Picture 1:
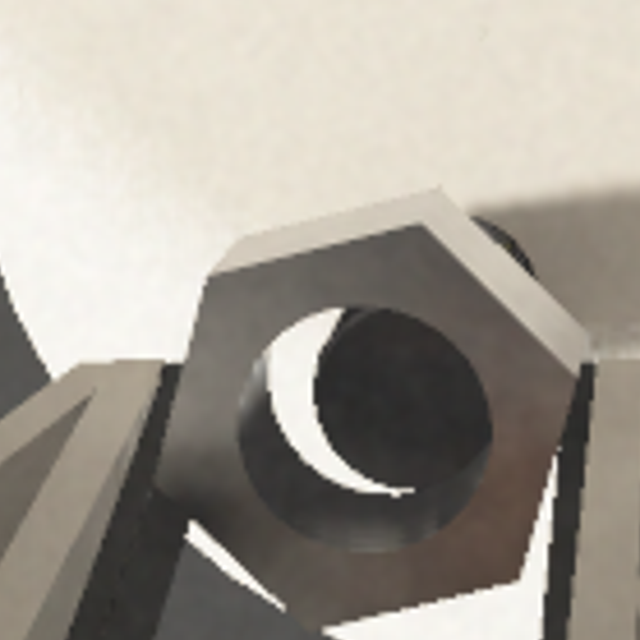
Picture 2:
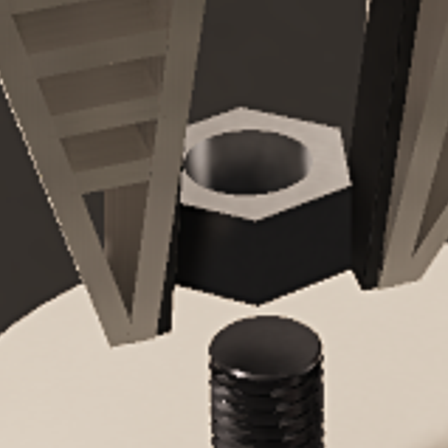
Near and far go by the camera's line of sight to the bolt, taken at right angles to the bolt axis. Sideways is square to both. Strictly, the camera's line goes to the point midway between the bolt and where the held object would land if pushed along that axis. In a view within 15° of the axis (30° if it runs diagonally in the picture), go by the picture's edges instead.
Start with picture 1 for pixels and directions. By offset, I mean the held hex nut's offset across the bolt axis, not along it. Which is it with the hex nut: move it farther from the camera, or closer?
Move it farther from the camera, 2.1 mm.
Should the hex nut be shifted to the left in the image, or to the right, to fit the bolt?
It should be shifted to the right.
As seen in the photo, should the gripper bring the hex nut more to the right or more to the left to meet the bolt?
It should bring it more to the right.
